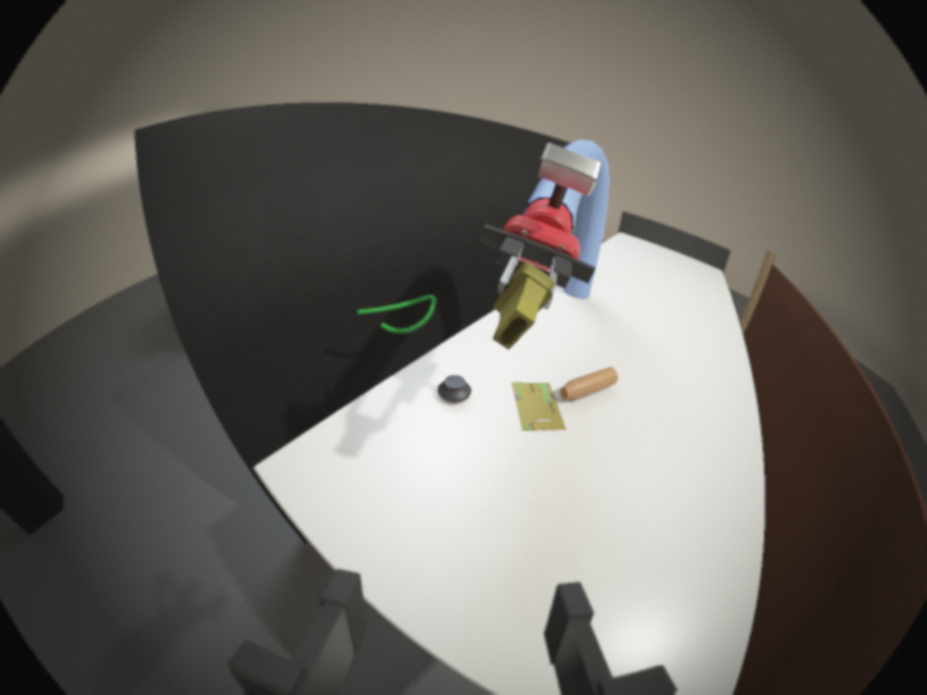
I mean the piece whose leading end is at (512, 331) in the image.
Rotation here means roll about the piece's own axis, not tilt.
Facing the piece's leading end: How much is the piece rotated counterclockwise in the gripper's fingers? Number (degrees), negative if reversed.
-16
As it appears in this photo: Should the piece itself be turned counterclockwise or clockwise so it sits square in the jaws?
counterclockwise
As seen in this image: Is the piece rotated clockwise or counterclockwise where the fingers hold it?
clockwise
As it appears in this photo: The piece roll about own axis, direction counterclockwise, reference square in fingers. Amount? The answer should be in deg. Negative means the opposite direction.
-16
